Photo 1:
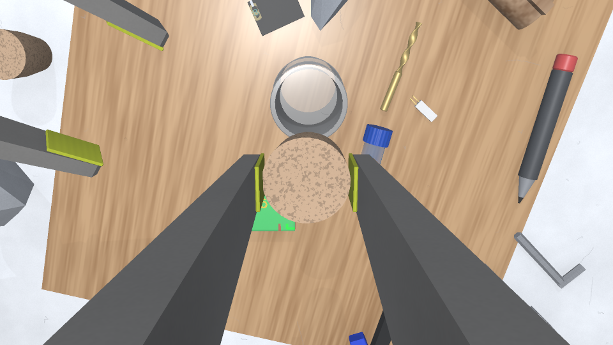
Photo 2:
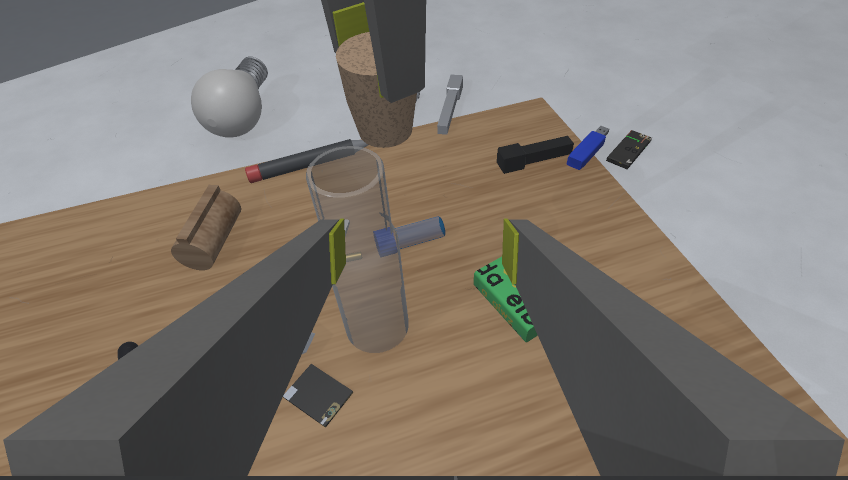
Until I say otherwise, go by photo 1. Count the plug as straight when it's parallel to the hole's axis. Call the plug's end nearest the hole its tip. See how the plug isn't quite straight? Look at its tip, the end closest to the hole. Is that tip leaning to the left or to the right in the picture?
Right

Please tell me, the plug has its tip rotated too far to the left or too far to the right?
Too far to the right.

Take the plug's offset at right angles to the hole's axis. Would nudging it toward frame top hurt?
No

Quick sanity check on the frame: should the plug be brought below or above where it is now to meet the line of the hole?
Above

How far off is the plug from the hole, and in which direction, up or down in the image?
22.3 mm down
